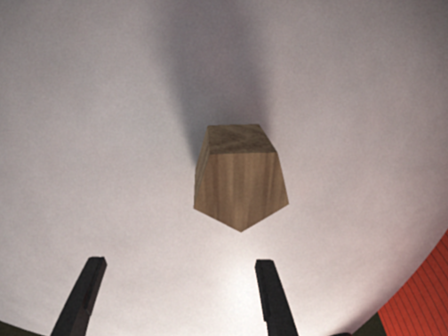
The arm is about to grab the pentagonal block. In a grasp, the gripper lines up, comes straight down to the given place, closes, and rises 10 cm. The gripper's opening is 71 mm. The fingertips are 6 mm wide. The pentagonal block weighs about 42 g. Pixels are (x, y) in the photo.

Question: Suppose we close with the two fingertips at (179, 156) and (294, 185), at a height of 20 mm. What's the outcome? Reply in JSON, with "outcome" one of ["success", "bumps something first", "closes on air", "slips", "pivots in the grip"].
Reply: {"outcome": "success"}
